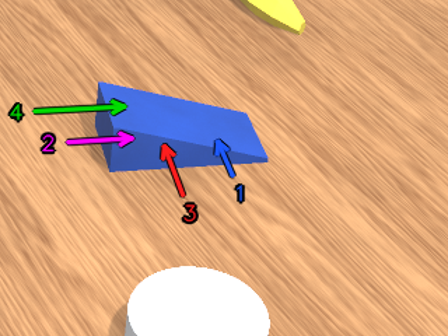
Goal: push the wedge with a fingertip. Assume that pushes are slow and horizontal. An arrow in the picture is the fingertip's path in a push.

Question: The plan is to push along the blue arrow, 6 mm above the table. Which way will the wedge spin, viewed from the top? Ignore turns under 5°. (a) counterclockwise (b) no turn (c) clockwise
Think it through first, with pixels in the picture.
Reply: The push goes from (232, 175) to (217, 141).
In the picture, it goes mostly up.
The center of mass is at (160, 130). Projected to the push's height, it's at (159, 137).
The push's line passes right of the center of mass.
Pushing up, right of the center of mass, turns it counterclockwise.
Answer: a
